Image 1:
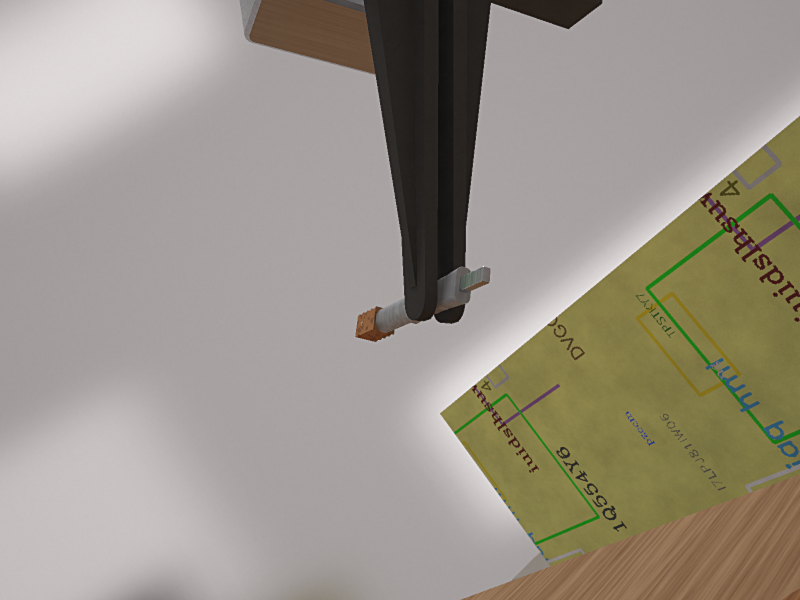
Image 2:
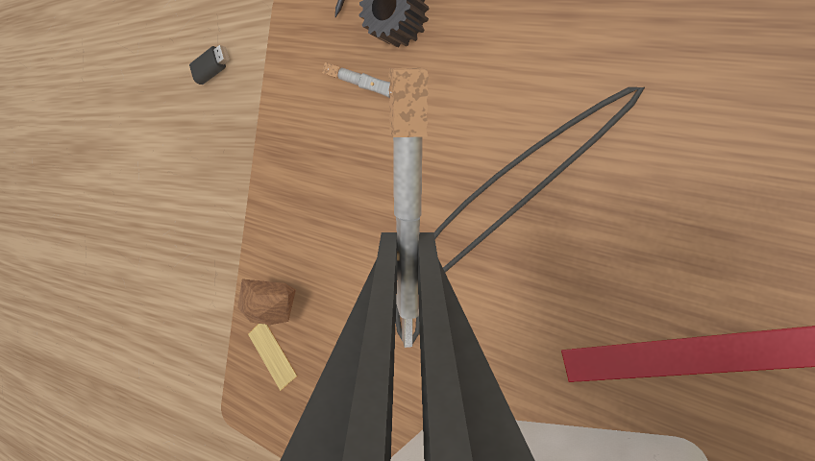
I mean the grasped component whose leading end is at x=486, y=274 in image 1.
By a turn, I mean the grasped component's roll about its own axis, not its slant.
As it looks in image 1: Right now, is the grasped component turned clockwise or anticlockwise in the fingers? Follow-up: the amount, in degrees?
Clockwise, 9.3°
